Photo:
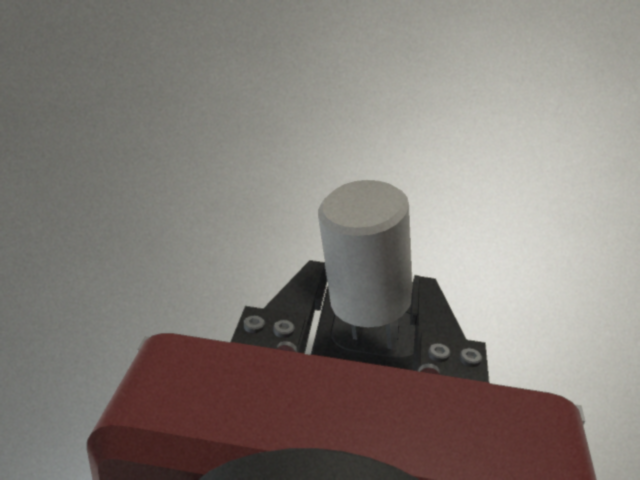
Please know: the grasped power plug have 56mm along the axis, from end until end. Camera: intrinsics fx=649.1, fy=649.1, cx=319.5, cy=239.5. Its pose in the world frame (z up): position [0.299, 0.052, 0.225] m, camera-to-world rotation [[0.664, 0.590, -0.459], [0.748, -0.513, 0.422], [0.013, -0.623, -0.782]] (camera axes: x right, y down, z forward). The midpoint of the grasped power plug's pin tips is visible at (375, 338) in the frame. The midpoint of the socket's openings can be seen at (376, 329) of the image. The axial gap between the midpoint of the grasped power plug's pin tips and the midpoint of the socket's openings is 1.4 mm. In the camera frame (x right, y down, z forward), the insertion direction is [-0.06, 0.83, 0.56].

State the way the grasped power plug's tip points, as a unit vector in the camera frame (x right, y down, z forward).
[0.12, 0.79, 0.60]
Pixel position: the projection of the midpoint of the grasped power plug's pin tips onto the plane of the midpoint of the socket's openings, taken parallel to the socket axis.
(375, 341)
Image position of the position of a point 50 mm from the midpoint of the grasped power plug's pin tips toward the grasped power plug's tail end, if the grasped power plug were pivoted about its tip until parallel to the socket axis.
(394, 213)
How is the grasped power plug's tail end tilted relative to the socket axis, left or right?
Left
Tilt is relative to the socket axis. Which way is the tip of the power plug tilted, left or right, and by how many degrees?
Right, 10 degrees
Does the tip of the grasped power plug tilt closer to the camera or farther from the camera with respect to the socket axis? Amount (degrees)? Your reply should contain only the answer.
Farther, 5°
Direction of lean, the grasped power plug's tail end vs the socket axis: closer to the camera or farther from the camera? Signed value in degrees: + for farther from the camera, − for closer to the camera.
-5
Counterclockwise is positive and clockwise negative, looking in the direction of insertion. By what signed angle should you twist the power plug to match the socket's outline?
+18°
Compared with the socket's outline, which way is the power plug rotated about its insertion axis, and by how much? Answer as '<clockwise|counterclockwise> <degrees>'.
clockwise 18
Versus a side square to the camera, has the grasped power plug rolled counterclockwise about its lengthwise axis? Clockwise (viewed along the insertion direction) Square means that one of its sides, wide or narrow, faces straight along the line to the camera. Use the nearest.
No
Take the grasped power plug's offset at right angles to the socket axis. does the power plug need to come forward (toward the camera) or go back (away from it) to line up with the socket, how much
back, 6.2 mm
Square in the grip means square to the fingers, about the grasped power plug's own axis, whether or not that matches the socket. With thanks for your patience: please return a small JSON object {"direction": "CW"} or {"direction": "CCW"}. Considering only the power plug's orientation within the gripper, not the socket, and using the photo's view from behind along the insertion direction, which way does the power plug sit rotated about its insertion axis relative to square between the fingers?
{"direction": "CW"}
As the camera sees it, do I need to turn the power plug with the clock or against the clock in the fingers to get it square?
against
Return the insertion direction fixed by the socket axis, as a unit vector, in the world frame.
[0.19, -0.24, -0.95]
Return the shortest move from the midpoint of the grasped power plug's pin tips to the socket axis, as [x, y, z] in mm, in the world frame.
[-3.7, 4.6, -1.9]
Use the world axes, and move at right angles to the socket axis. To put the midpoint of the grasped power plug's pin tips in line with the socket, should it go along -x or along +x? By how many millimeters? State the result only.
-x, 3.7 mm
